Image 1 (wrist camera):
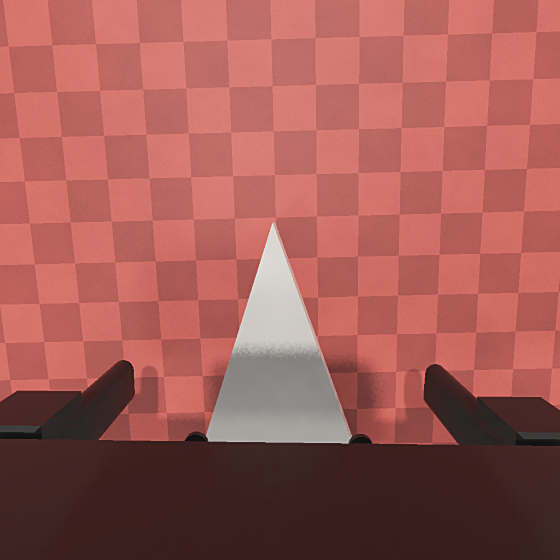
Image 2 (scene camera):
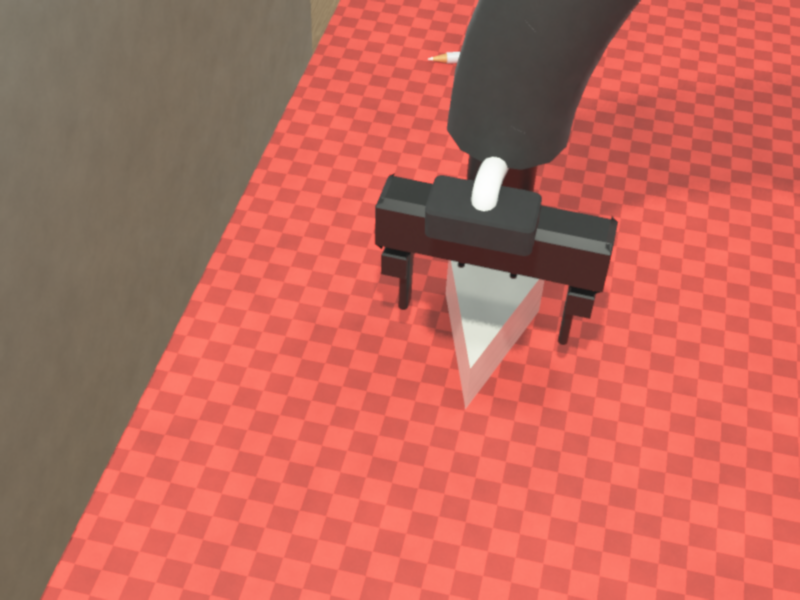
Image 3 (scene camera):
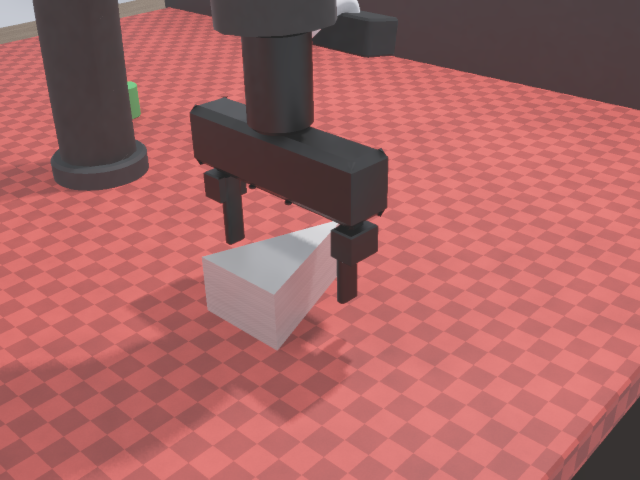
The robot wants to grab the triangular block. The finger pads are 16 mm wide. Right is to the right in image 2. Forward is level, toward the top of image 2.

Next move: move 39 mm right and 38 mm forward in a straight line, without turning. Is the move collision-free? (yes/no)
no
